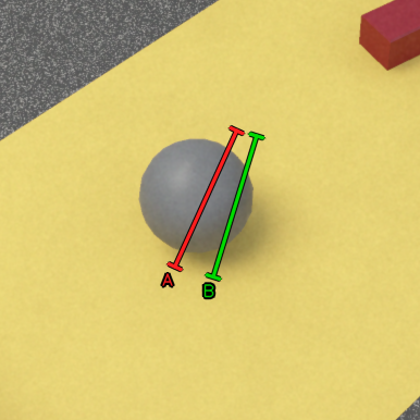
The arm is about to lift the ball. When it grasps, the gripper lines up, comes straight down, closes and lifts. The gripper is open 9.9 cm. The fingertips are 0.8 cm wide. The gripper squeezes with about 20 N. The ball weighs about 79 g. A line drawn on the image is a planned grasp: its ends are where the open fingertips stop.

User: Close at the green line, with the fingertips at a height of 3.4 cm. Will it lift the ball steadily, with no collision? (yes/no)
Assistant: no
